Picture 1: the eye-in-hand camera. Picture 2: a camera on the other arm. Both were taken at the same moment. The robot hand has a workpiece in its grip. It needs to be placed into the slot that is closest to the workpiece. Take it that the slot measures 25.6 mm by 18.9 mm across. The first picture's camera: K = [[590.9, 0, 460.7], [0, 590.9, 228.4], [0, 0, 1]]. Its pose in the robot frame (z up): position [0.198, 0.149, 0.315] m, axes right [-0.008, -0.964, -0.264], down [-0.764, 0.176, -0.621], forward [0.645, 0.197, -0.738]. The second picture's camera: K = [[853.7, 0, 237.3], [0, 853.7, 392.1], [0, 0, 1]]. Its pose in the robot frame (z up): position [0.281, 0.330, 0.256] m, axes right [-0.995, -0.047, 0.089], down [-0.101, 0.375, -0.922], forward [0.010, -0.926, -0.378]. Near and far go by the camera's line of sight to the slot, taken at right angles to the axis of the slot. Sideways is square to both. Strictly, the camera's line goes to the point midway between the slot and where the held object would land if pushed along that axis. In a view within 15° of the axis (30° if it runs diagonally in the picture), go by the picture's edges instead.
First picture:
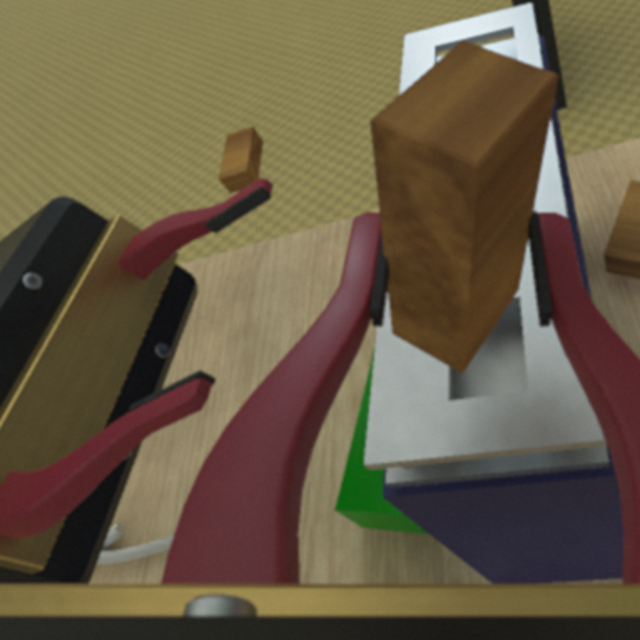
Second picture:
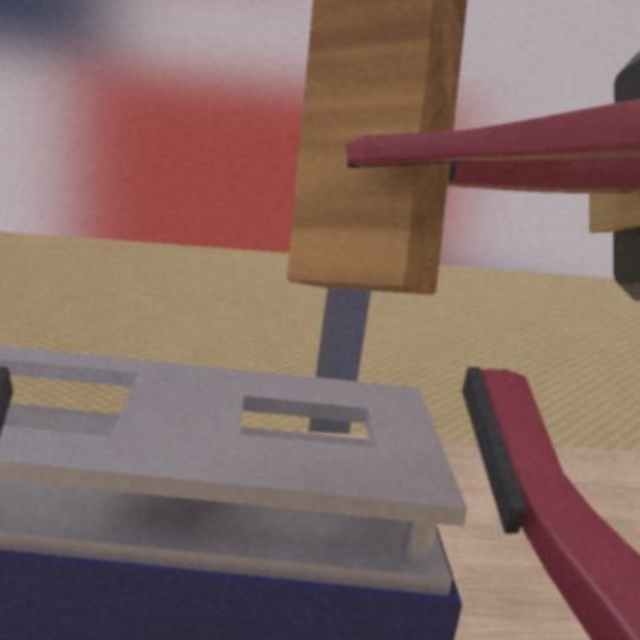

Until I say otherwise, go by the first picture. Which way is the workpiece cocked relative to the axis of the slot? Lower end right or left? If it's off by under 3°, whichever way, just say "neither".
Left
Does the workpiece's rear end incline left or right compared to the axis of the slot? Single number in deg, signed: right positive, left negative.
16
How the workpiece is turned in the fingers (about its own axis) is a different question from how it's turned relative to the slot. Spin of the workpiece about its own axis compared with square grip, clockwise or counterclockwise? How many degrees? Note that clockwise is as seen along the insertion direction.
31° clockwise
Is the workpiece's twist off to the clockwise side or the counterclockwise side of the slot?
clockwise
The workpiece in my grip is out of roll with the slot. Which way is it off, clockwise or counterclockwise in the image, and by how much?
Clockwise, by 32°.
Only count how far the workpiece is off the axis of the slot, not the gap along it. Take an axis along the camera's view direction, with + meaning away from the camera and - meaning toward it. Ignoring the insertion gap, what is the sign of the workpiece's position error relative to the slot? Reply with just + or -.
-
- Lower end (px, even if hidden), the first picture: [457, 312]
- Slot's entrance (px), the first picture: [485, 346]
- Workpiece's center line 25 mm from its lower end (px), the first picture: [461, 232]
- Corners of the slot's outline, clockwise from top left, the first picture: [448, 307], [520, 296], [528, 390], [448, 400]
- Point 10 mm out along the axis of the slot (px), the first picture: [475, 325]
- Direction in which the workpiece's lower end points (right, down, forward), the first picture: [-0.03, 0.65, 0.76]
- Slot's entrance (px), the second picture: [307, 420]
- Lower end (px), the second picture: [361, 288]
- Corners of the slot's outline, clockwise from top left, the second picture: [244, 395], [367, 408], [377, 448], [240, 434]
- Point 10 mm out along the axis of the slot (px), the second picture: [313, 373]
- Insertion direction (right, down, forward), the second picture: [-0.09, 0.92, 0.38]
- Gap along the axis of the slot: 27 mm
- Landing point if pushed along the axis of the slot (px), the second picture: [341, 423]
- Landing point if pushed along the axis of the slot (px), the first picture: [488, 371]
